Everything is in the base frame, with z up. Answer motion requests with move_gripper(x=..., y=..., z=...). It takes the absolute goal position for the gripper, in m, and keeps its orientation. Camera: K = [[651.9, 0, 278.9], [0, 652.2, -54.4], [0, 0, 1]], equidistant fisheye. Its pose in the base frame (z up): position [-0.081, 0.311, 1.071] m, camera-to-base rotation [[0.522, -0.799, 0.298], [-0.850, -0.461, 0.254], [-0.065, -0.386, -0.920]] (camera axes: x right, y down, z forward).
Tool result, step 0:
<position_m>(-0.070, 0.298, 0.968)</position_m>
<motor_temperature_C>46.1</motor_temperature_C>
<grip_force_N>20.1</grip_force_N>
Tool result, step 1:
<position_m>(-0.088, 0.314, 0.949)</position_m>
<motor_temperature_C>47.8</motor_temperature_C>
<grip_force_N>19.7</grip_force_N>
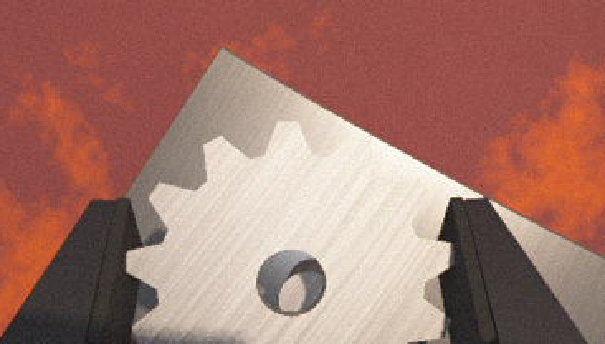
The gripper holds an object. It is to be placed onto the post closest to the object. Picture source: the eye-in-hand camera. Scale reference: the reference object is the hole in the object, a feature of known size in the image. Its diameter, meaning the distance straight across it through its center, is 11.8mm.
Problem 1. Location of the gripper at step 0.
(-0.070, 0.298, 0.968)
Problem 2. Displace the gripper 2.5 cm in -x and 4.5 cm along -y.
move_gripper(x=-0.113, y=0.269, z=0.949)
